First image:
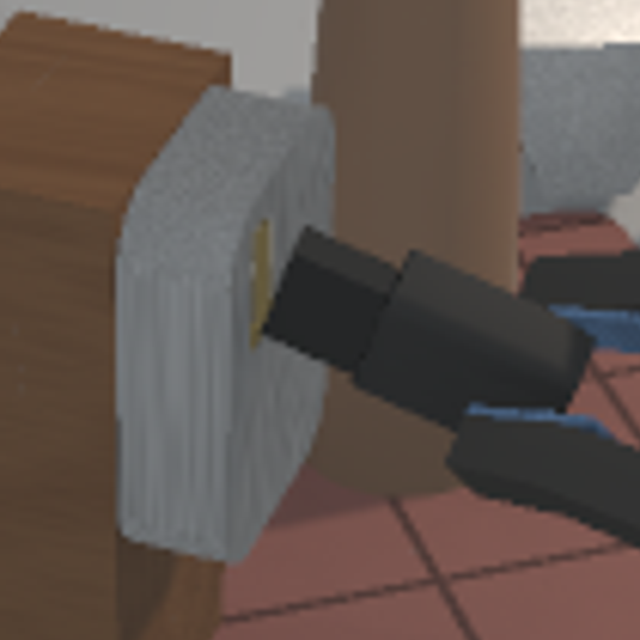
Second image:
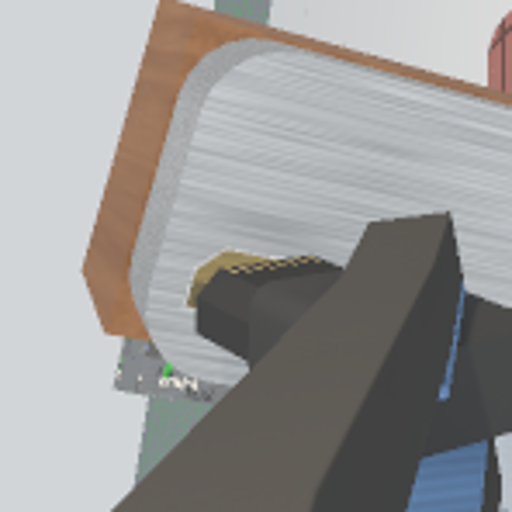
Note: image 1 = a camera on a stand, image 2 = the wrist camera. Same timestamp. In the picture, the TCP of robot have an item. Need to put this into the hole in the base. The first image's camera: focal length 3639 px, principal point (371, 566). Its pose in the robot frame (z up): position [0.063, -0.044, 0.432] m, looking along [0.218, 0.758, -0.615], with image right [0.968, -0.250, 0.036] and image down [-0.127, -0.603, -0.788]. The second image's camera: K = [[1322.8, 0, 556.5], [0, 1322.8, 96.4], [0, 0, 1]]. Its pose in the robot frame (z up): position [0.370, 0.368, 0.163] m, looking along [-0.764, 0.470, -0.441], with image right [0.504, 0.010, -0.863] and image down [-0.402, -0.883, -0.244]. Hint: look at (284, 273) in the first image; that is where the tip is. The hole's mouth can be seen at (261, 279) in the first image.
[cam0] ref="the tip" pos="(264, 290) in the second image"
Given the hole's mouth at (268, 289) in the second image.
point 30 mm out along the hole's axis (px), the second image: (319, 352)
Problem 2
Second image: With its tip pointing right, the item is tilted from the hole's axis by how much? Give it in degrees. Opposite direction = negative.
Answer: -18
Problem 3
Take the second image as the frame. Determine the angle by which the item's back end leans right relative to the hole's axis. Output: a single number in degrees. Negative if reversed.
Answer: 18
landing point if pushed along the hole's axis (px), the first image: (263, 269)
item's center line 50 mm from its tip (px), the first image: (565, 400)
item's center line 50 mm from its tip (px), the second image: (477, 390)
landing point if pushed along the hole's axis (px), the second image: (259, 284)
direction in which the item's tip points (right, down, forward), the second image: [-0.68, -0.14, 0.72]
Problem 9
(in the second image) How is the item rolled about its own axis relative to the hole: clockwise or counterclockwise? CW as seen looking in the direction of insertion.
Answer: counterclockwise
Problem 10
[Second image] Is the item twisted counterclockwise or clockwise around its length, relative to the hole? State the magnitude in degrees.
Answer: counterclockwise, 14°
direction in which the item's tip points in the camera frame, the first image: [-0.91, -0.41, -0.03]
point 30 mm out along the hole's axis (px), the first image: (437, 318)
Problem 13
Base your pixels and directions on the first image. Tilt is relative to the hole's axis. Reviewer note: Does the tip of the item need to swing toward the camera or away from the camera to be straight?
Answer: The tip needs to swing 14° away from the camera.
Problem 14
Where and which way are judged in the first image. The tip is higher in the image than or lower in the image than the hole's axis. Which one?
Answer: higher
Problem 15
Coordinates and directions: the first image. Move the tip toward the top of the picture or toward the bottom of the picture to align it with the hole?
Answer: down
